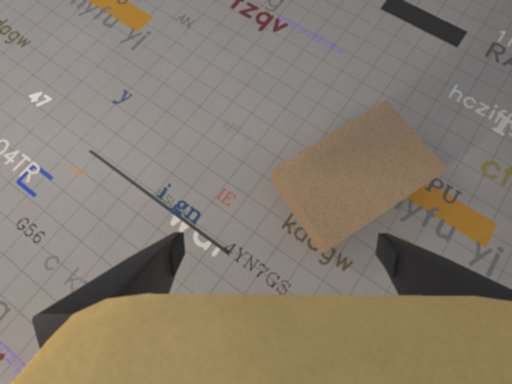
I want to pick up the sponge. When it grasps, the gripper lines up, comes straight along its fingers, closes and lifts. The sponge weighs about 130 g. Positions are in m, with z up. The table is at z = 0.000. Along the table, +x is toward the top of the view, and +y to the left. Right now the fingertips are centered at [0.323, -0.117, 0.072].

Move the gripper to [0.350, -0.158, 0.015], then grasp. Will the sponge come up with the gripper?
No
